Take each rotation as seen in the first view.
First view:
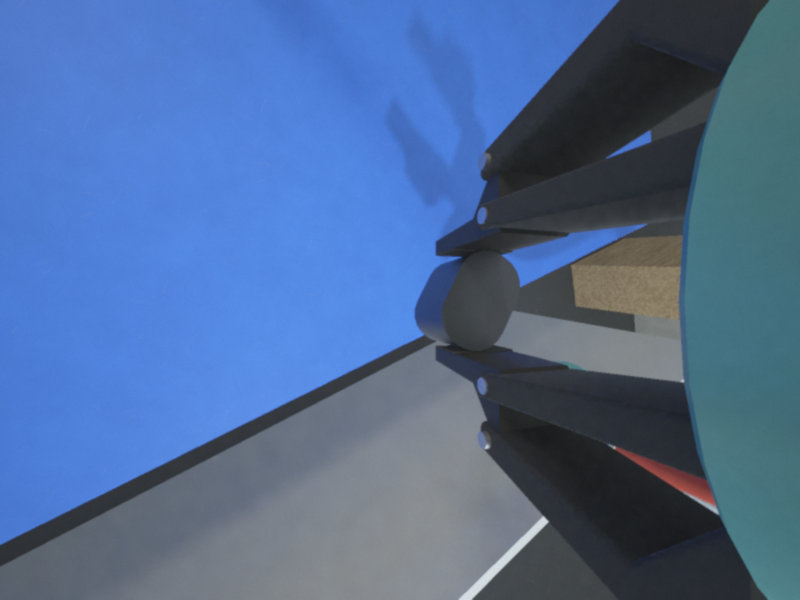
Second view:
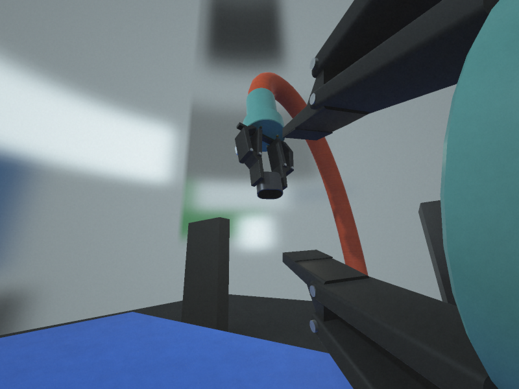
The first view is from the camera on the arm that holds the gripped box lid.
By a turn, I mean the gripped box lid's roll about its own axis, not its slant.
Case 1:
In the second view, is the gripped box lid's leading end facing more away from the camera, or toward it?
Toward

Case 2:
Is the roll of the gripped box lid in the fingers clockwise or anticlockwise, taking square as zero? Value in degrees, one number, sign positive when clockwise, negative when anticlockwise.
27.9
